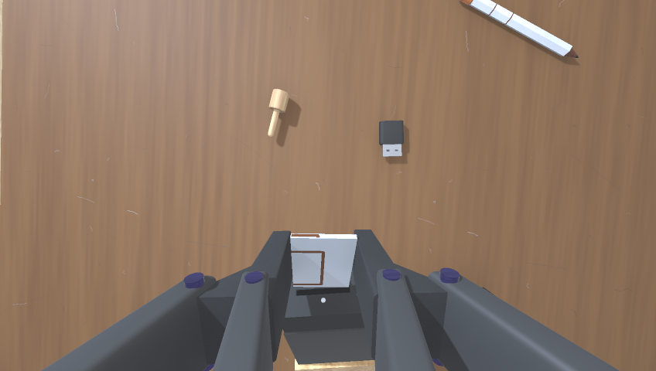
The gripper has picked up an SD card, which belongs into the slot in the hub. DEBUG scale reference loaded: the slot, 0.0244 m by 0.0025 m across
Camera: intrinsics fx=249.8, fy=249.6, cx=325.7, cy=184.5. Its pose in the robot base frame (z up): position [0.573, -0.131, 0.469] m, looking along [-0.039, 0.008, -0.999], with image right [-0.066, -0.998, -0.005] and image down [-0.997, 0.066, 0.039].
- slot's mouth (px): (323, 290)
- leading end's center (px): (321, 285)
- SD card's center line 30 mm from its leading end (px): (323, 239)
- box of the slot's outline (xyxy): [296, 286, 349, 295]
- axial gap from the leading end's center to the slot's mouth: 7.3 mm
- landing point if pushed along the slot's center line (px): (322, 292)
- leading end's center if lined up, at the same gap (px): (322, 283)
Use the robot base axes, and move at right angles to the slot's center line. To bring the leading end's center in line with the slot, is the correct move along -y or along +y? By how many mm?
-y, 0.4 mm
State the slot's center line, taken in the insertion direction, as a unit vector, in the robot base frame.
[-0.77, 0.00, -0.64]
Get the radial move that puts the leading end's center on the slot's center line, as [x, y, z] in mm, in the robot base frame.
[0.5, -0.4, -0.6]
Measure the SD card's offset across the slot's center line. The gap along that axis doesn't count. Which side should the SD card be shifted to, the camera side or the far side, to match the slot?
The far side, 0.7 mm.
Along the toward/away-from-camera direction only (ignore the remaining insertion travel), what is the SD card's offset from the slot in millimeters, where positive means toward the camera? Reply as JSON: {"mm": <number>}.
{"mm": 0.7}
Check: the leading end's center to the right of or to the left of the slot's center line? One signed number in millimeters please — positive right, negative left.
-0.5
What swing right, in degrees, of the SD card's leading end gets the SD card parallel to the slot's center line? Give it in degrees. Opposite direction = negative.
6
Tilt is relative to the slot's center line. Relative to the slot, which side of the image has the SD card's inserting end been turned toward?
Left
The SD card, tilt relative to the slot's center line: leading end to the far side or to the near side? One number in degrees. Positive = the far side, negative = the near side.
-4
